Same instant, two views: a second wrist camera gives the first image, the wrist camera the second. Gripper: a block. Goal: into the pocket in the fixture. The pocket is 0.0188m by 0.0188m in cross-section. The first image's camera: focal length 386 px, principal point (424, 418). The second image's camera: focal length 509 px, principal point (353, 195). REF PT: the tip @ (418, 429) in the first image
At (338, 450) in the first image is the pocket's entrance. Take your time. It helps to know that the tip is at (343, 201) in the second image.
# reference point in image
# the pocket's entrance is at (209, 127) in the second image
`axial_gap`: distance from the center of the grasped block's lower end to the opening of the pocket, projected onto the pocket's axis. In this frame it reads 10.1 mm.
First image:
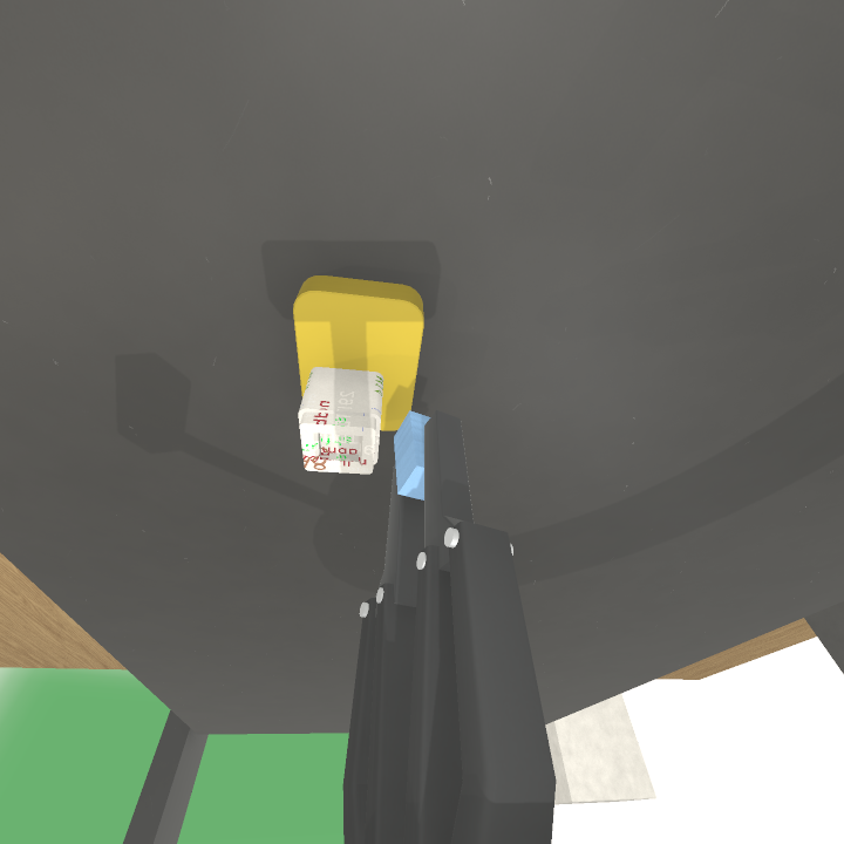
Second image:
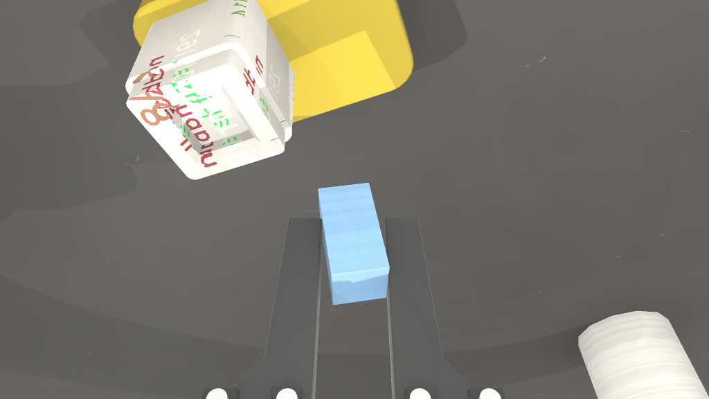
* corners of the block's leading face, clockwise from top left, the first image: (409, 410), (443, 421), (426, 446), (393, 437)
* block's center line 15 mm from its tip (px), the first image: (421, 454)
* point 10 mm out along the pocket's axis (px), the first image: (335, 467)
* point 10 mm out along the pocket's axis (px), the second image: (204, 150)
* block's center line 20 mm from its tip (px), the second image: (353, 254)
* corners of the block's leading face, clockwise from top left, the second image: (317, 188), (368, 182), (367, 214), (320, 220)
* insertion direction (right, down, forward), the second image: [-0.05, -0.73, 0.68]
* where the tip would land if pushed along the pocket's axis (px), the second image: (342, 179)
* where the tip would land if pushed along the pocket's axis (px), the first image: (417, 412)
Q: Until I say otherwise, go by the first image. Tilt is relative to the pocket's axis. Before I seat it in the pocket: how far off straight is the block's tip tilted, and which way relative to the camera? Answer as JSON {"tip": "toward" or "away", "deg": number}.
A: {"tip": "away", "deg": 5.3}
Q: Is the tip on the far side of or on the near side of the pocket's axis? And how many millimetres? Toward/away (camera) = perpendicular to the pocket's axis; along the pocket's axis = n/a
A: 28.4 mm to the near side
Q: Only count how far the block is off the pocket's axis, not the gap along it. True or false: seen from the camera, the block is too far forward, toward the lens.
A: True
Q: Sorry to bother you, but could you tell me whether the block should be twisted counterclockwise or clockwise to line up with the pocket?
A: Counterclockwise
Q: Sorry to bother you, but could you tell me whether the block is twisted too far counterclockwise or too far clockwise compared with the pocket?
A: Clockwise
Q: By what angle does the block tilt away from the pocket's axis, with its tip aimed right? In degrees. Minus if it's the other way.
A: -3.5
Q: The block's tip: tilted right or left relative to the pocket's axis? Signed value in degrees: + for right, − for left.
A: -3.5
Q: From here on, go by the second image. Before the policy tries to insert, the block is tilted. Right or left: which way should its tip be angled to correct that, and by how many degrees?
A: Right, 6.3 degrees
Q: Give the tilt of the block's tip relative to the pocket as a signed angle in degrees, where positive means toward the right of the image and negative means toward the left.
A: -6.3°
